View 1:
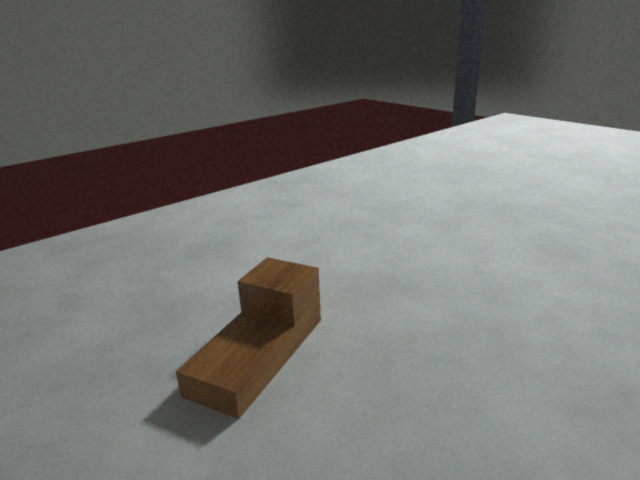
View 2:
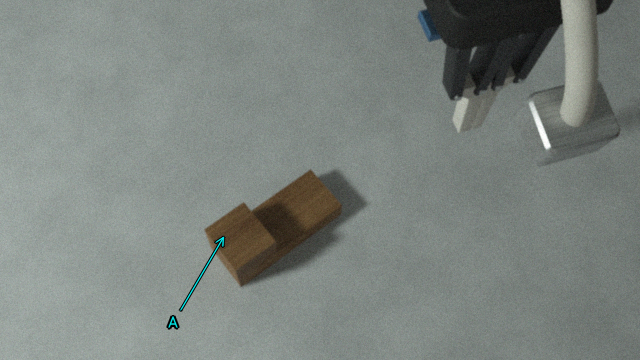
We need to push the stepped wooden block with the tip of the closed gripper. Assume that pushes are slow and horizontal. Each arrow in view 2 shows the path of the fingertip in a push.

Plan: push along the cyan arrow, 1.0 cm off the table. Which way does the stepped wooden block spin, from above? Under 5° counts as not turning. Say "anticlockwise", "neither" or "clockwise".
clockwise
